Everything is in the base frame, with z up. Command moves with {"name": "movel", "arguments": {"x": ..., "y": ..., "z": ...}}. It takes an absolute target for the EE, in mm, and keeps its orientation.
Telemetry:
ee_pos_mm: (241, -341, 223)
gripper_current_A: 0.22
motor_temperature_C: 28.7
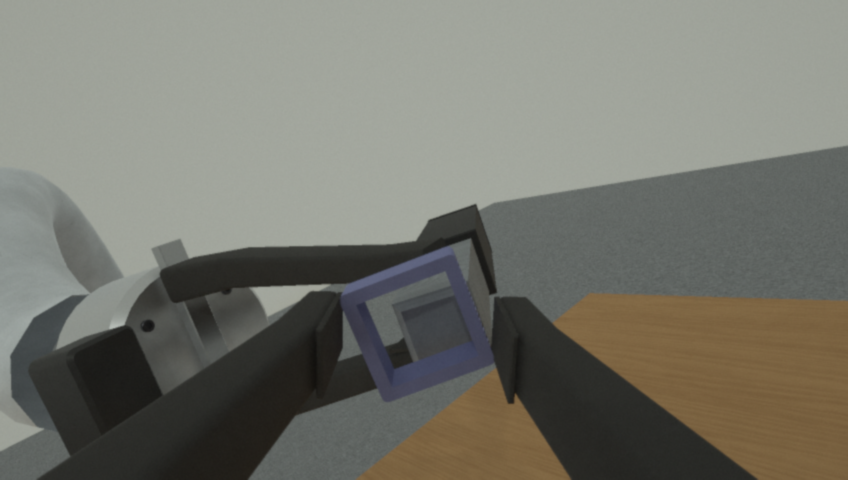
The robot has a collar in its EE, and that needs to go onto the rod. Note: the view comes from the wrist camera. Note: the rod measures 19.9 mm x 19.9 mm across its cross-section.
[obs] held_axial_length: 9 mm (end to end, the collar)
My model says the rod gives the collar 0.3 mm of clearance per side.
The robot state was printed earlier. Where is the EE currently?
(241, -341, 223)
